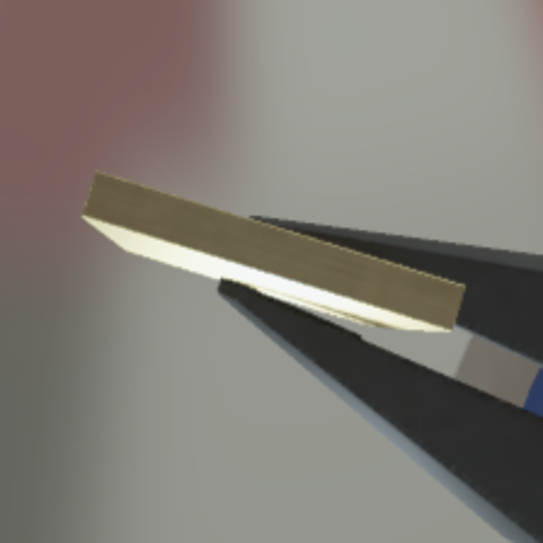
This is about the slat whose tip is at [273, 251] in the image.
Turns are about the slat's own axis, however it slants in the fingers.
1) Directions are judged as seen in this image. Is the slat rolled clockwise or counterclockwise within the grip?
counterclockwise
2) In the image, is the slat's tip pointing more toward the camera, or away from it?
toward
